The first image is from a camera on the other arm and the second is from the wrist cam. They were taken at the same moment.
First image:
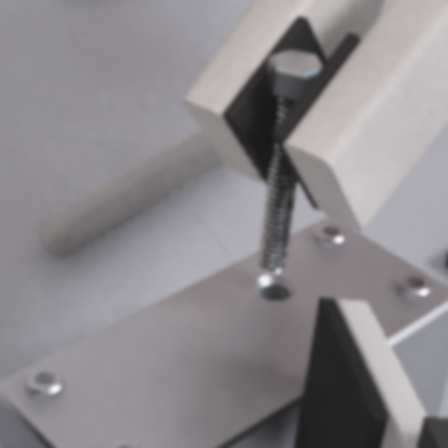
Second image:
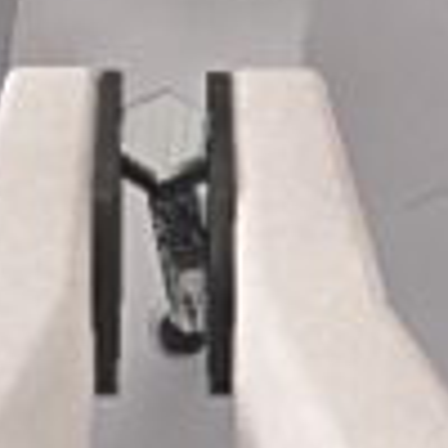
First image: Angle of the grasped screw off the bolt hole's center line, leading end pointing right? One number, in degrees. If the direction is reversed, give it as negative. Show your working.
Leading end at [271, 265]
30 mm back along its center line: [295, 75]
If it were straight, that would be at [279, 68]
The difference has a component of 16.8 px right
At about 8.14 px/mm, that's 16.8 / 8.14 = 2.1 mm
Its top leans asin(2.1 / 30) = 4° that way, so its leading end points left
=> -4
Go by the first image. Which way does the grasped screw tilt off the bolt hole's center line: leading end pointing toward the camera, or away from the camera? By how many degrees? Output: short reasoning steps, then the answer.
Leading end at [271, 265]
30 mm back along its center line: [295, 75]
If it were straight, that would be at [279, 68]
The difference has a component of 4.7 px toward the camera
At about 3.25 px/mm, that's 4.7 / 3.25 = 1.4 mm
Its top leans asin(1.4 / 30) = 3° that way, so its leading end points away from the camera
=> 3° away
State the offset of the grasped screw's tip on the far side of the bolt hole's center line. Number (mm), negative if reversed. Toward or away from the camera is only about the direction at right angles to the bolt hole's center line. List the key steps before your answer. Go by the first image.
The first image: leading end at [271, 265], bolt hole at [275, 287]
The second image: leading end at [194, 310], bolt hole at [184, 327]
Let g be the gap along the axis, d the offset away from the first image's camera, and s the offset to the right in the first image
s ≈ -0.7 mm
In the first image it looks 3.1 mm out along the axis: 0.8 g + 0.6 d = 3.1
In the second image it looks 1.4 mm out along the axis: 0.37 g - 0.7 d - 0.6 s = 1.4
Solving: g = 3.5 mm, d = 0.5 mm
=> 0.5
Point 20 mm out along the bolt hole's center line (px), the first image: [281, 165]
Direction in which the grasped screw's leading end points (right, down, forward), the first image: [0.00, 0.71, 0.71]
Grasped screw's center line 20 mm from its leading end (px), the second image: [175, 206]
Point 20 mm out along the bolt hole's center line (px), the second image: [186, 225]
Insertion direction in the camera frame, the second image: [-0.01, 0.59, 0.81]
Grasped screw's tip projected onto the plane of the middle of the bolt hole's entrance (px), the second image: [193, 327]
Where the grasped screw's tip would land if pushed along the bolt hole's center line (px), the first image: [270, 285]
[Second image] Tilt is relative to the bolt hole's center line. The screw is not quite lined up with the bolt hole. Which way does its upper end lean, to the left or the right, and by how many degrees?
To the left, 5°
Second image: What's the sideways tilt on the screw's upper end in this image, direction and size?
Left, 5°
